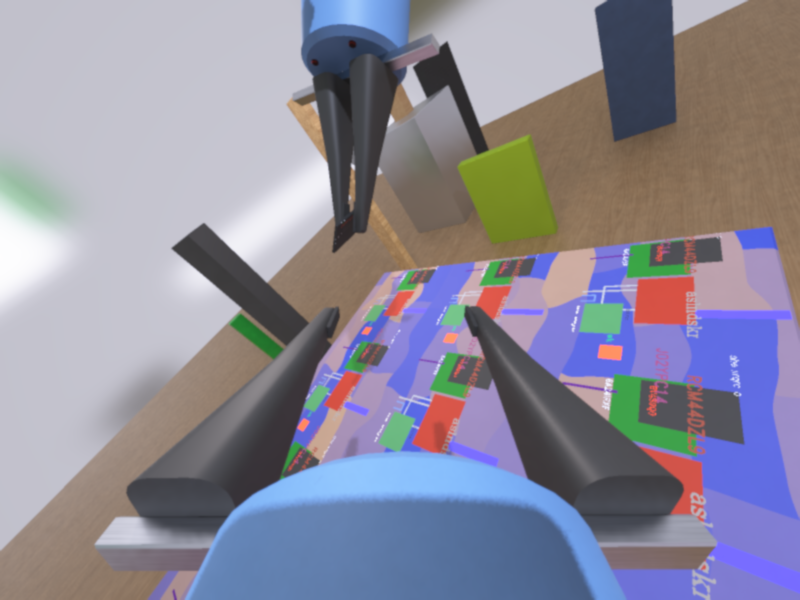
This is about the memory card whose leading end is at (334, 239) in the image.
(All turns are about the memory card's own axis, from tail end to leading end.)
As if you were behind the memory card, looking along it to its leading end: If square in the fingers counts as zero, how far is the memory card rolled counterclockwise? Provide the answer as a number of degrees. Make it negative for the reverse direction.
31.9
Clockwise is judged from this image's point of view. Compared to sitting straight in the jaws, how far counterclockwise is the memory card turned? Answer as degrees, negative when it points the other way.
-31.9
